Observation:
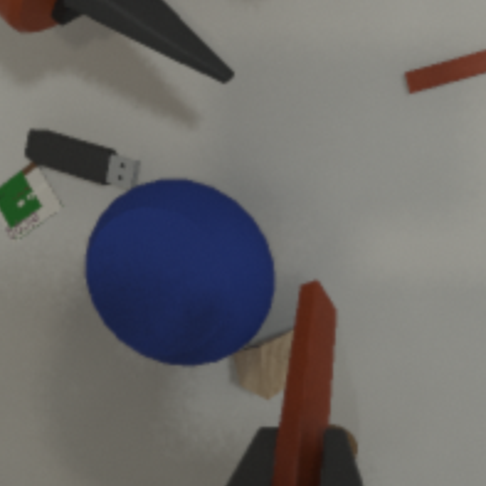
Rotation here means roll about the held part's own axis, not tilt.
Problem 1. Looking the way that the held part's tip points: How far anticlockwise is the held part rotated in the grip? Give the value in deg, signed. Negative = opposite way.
25
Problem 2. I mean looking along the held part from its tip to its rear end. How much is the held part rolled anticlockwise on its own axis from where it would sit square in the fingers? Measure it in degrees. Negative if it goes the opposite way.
-25
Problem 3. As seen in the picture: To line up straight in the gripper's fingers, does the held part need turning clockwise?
Yes
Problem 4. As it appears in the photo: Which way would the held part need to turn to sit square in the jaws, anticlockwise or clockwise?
Clockwise
